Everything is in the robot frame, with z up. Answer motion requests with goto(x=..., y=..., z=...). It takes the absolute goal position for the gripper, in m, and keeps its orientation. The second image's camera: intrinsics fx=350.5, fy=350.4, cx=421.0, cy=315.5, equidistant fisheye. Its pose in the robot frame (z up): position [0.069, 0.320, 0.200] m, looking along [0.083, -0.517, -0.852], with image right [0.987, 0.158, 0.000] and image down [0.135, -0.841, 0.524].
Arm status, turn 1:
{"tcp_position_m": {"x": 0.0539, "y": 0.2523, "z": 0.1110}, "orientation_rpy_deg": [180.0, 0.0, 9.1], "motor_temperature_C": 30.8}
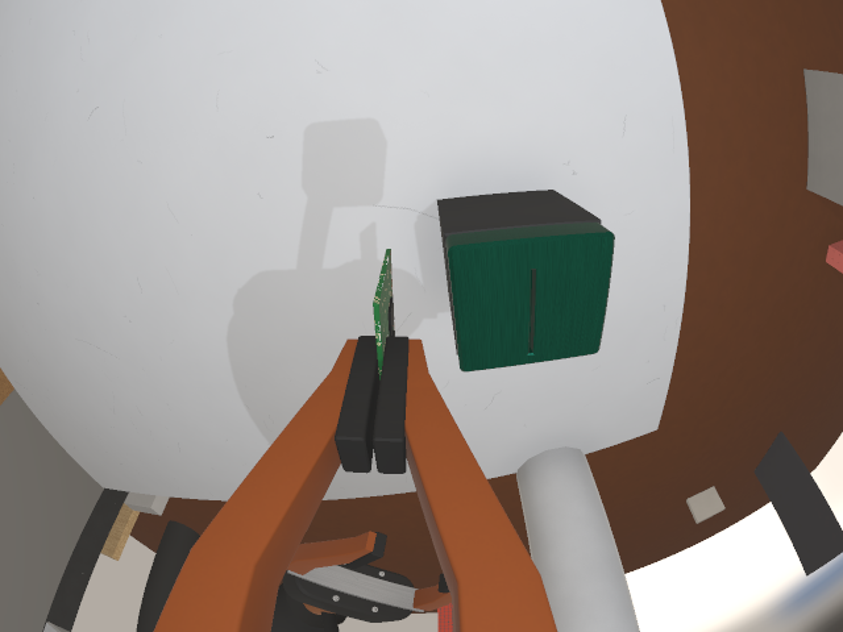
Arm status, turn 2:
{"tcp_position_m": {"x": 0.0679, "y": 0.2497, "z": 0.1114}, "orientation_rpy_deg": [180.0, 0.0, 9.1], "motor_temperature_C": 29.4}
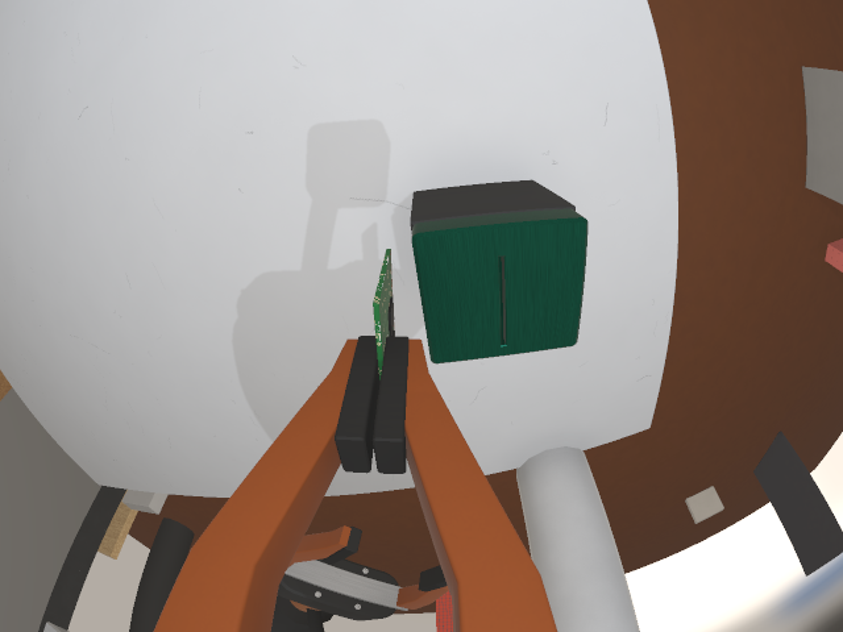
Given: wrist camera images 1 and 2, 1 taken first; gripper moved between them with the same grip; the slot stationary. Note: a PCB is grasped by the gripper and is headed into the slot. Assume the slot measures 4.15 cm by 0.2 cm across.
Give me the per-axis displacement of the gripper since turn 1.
{"x": 0.0140, "y": -0.0026, "z": 0.0004}
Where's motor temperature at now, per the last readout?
29.4 C
